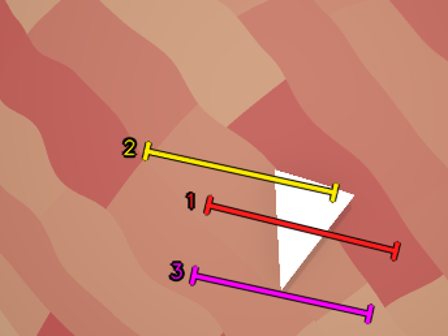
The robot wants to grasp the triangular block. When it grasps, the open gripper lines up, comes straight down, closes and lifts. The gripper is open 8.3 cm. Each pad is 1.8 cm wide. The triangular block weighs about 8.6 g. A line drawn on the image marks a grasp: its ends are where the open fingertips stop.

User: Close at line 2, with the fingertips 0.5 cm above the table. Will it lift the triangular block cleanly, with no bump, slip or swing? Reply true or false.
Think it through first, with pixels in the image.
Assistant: Open fingertips: [146, 151] and [334, 192]
Way in: a finger hits the triangular block at [340, 190].
Answer: false
